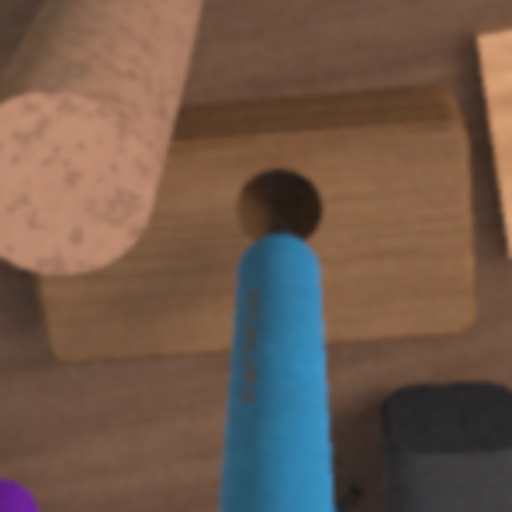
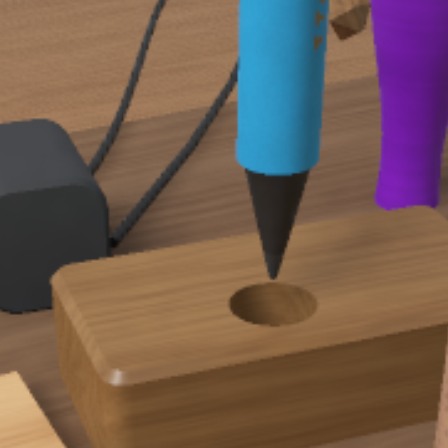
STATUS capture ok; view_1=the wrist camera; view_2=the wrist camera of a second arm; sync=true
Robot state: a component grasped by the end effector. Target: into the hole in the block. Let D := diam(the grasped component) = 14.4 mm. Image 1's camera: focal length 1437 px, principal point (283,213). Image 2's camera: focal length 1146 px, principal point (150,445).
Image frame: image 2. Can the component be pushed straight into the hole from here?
Yes. It's lined up and straight, so slide it straight in.
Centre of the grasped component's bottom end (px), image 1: (279,222)
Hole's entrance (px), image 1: (279,209)
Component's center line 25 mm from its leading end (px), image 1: (278,275)
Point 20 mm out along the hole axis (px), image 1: (278,251)
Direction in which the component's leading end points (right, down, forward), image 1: [0.00, -0.37, 0.93]
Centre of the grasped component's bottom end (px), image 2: (272,277)
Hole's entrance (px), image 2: (272,303)
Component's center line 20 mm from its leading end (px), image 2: (277,177)
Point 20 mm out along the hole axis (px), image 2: (276,205)
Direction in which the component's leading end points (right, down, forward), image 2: [0.03, 0.79, 0.61]
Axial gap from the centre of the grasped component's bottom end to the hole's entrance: 5.3 mm
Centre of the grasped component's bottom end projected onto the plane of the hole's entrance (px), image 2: (272,302)
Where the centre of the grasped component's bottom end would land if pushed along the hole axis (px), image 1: (279,211)
